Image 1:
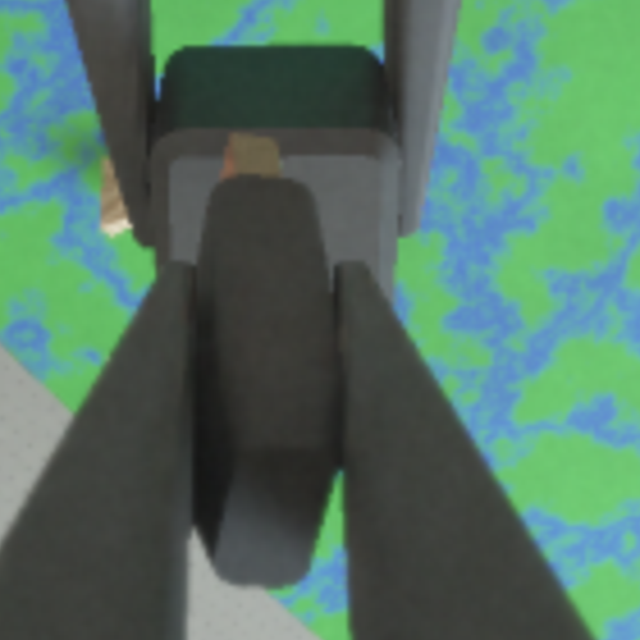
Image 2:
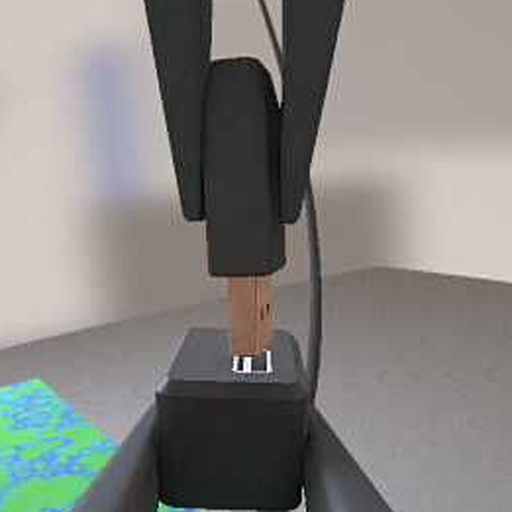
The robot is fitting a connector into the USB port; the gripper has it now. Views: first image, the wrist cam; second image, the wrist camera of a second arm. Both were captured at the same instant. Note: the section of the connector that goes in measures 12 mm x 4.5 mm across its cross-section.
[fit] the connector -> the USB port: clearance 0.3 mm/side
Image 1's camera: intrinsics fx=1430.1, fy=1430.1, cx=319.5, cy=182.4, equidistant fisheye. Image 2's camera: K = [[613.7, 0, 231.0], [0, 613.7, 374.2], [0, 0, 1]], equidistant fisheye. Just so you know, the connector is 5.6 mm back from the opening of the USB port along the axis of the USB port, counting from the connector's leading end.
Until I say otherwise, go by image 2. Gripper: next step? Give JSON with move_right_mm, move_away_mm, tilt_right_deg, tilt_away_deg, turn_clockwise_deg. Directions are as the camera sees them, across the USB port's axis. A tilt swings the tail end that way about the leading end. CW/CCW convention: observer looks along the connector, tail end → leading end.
{"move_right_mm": 0.1, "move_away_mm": 11.2, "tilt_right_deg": 3, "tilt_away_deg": -3, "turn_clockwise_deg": -11}
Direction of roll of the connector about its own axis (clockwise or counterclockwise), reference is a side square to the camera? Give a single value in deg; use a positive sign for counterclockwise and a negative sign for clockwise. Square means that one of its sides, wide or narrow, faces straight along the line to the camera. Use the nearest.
-12
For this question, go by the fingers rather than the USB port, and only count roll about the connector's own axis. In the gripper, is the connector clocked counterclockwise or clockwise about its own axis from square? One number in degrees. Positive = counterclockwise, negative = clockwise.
-11
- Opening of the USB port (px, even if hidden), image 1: [244, 257]
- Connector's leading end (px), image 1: [242, 188]
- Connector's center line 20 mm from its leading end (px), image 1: [254, 318]
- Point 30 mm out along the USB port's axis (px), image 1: [241, 447]
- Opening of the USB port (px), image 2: [252, 360]
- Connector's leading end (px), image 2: [252, 347]
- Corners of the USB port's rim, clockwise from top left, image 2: [239, 350], [266, 351], [267, 372], [236, 371]
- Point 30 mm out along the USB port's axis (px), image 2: [256, 188]
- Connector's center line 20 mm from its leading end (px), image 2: [247, 218]
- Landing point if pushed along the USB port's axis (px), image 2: [251, 381]
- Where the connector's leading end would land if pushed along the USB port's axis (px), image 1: [243, 160]
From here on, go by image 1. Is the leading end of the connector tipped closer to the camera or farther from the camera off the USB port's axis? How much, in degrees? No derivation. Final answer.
3° closer
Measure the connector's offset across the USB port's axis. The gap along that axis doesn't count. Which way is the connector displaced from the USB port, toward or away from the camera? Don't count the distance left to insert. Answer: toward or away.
toward
